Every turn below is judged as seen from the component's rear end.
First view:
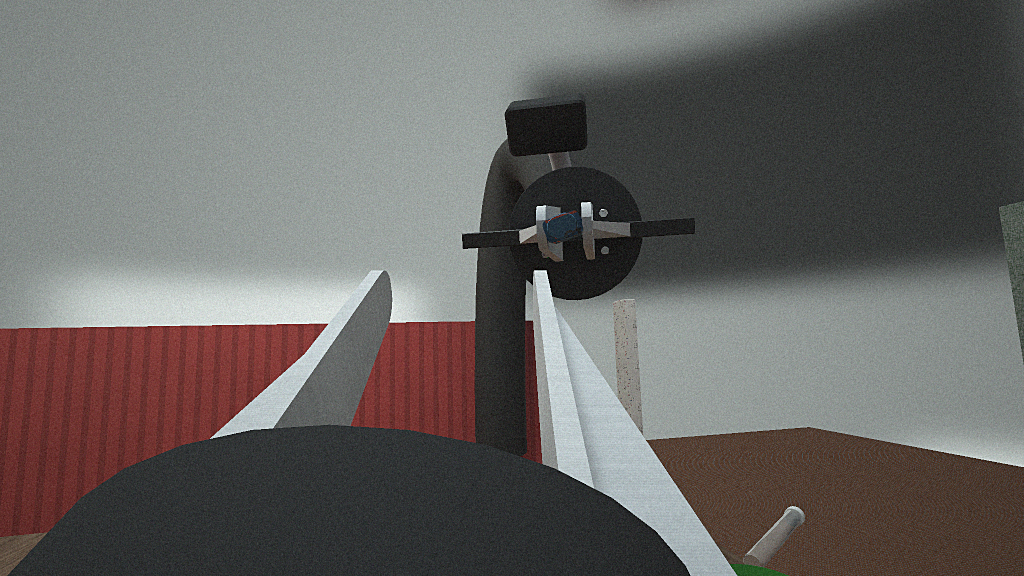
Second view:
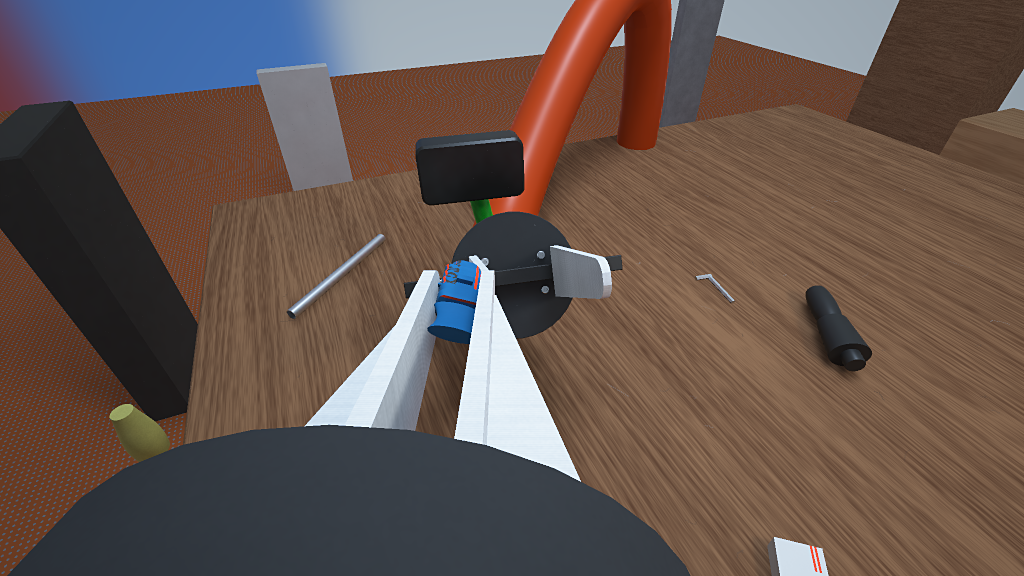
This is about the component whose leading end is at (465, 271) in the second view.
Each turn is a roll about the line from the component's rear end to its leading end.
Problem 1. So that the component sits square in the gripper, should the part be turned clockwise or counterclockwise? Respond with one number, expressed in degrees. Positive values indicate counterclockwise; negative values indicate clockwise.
+16
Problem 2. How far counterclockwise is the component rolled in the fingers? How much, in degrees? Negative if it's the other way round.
-16
